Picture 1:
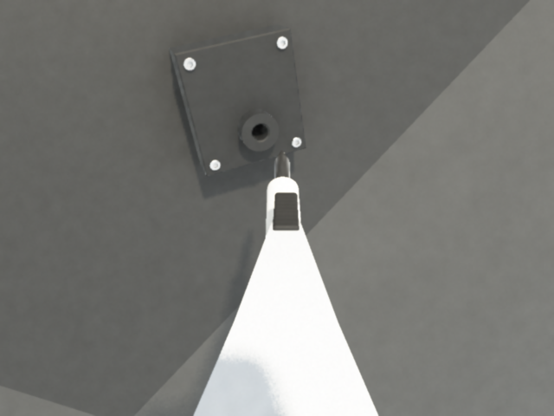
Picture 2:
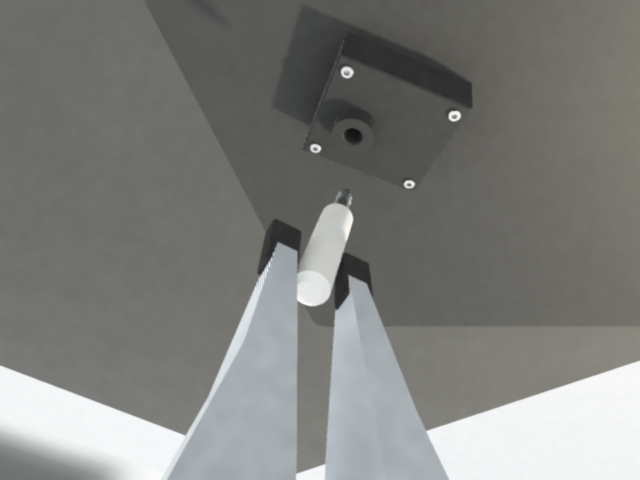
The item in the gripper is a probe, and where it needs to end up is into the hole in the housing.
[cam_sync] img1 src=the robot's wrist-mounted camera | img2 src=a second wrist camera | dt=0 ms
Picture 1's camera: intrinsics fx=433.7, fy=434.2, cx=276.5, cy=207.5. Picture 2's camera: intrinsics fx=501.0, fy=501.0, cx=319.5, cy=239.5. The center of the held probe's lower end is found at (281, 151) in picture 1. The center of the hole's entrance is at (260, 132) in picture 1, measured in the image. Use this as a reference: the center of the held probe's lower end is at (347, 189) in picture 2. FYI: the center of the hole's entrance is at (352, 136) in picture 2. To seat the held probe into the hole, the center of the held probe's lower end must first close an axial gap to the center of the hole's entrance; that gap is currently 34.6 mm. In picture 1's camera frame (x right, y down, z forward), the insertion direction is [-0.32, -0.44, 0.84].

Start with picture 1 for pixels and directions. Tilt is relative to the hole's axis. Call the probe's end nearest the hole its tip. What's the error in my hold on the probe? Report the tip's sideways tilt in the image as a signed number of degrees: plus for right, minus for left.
18°

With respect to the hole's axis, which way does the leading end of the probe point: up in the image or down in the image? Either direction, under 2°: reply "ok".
Up

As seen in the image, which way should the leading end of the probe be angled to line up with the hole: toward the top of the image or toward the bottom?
bottom

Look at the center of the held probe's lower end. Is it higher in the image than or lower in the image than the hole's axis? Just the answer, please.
Higher

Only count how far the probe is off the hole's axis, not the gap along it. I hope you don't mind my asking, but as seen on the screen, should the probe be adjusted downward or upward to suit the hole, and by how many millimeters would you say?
Downward, 3 mm
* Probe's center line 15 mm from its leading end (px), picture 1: (282, 170)
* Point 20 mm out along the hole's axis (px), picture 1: (273, 145)
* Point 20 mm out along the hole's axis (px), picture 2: (346, 165)
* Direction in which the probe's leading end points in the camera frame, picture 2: [0.18, -0.45, 0.87]
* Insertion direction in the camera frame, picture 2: [0.18, -0.74, 0.65]
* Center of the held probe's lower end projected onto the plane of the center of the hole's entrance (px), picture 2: (358, 137)
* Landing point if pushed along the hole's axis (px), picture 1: (258, 127)
